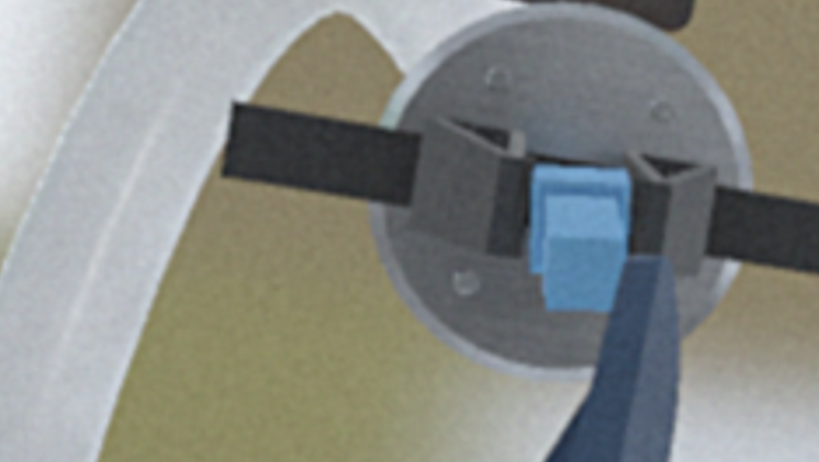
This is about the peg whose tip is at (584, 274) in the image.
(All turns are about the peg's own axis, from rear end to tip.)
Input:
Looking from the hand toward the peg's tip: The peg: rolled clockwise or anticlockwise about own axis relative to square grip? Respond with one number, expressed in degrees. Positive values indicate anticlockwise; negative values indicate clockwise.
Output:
-7

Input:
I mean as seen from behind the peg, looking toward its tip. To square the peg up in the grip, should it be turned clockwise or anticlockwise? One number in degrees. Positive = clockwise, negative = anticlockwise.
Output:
-7
